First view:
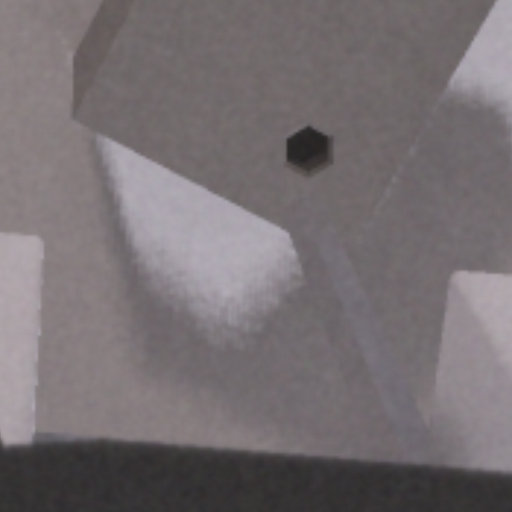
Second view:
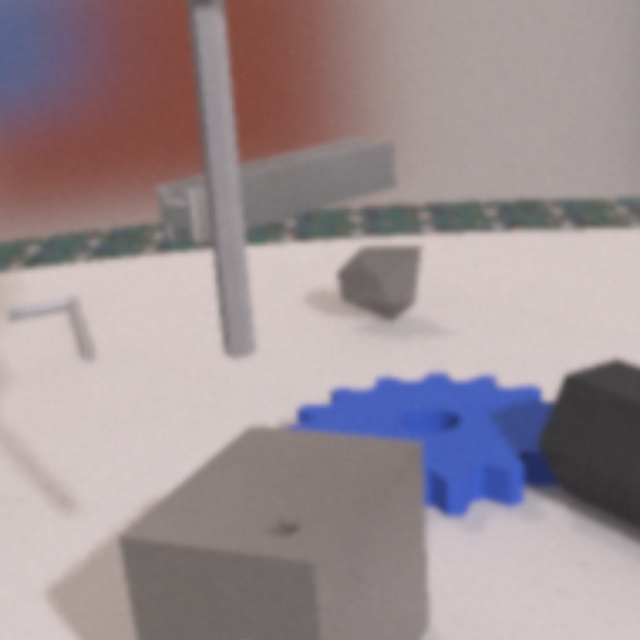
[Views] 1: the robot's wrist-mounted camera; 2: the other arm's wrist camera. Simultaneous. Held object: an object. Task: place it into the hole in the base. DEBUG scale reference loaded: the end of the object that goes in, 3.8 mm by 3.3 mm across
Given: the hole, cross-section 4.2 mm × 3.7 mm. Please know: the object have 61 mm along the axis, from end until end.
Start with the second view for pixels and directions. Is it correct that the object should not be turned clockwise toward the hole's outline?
No
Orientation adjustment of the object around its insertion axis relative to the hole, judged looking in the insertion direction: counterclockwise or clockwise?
clockwise
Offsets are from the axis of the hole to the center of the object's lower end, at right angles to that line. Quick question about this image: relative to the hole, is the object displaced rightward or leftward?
It's displaced leftward.
